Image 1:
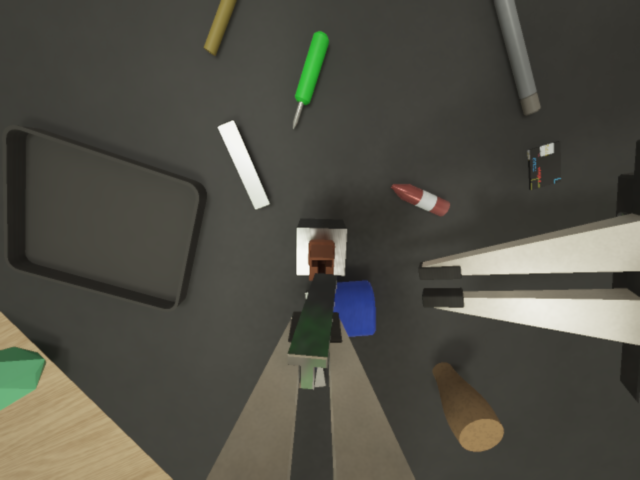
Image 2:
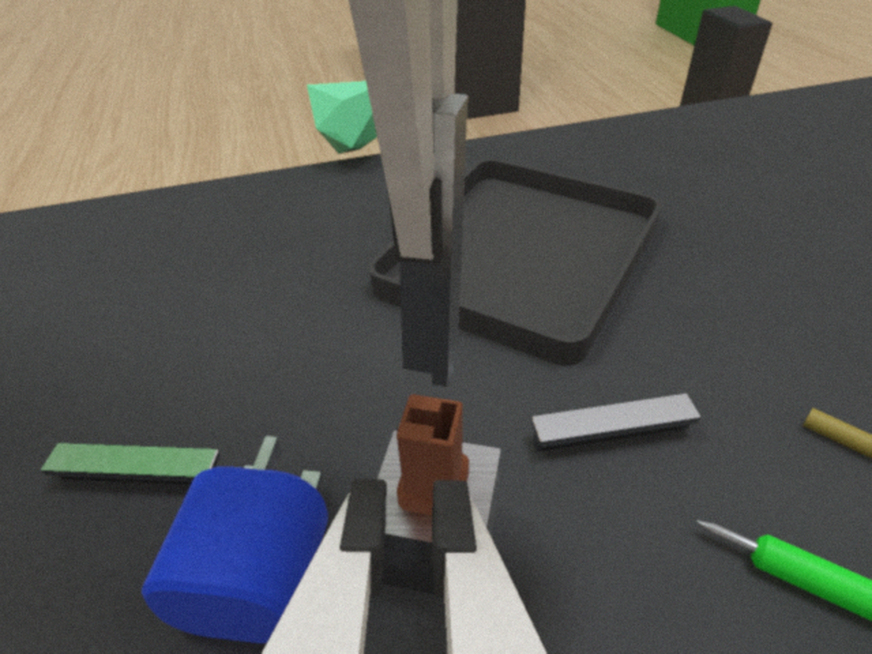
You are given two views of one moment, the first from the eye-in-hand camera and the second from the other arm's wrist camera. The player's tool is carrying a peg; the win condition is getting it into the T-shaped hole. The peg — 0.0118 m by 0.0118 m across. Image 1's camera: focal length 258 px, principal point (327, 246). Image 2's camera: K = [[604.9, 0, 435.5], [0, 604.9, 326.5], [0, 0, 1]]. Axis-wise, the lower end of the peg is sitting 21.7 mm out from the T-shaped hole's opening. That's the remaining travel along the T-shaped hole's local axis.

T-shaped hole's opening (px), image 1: (321, 269)
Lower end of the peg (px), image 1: (325, 283)
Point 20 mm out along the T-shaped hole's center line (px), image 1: (321, 284)
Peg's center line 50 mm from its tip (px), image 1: (312, 345)
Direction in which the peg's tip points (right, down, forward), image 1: [0.08, -0.28, 0.96]
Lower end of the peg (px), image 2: (428, 368)
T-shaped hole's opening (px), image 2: (430, 418)
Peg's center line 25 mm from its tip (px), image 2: (429, 280)
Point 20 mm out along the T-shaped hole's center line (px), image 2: (426, 366)
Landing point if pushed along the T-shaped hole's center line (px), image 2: (431, 424)
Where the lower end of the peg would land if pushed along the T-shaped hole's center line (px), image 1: (324, 268)
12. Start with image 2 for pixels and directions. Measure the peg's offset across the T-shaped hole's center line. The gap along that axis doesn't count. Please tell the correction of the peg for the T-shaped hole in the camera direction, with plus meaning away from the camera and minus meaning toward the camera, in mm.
+2.2 mm
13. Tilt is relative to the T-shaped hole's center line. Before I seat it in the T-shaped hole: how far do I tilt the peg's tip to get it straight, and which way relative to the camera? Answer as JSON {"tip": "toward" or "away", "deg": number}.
{"tip": "away", "deg": 6}
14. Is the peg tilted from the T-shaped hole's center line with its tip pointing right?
No
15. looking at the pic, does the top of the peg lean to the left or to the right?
right
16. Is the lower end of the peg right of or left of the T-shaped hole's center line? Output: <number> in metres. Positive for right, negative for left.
0.0004
